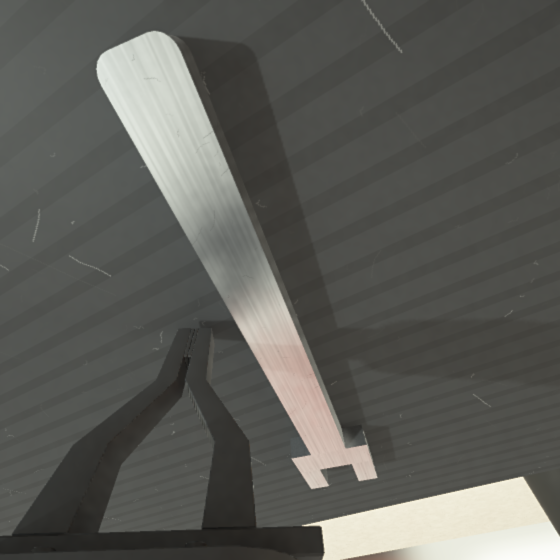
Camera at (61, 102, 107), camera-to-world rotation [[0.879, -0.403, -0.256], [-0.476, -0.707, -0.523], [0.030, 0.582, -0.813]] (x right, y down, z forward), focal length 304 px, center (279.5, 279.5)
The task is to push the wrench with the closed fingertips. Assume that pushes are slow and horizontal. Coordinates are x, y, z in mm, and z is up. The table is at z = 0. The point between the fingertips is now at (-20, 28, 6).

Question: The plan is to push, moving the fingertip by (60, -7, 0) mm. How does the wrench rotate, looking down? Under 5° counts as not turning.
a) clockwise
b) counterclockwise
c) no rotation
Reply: a
